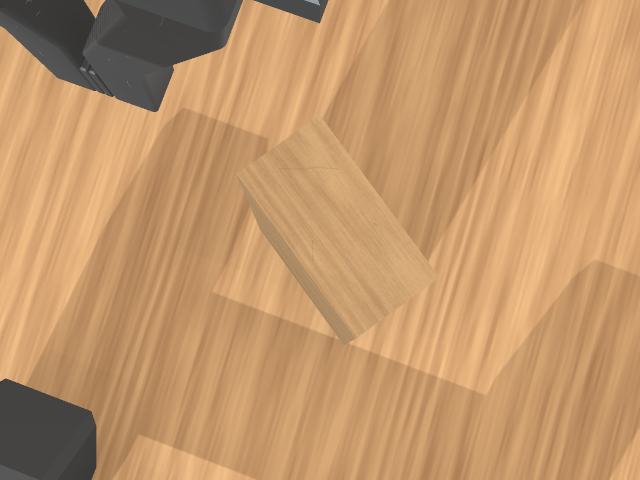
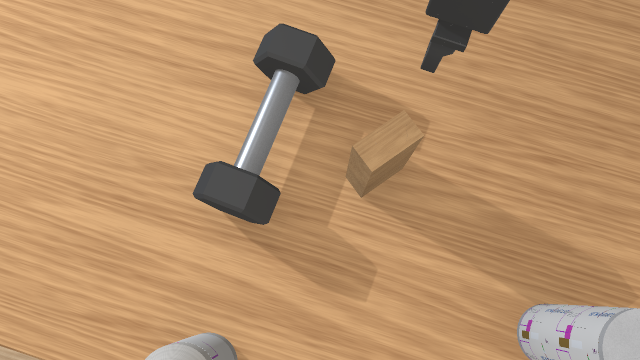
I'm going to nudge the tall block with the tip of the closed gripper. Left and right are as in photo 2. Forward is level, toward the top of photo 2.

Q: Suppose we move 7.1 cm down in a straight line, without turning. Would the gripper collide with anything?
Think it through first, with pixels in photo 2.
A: Path of the gripper's tip: [431, 57] to [412, 98]
Height above the table: 14.6 cm to 7.5 cm
Nothing is in the way.
Answer: No.
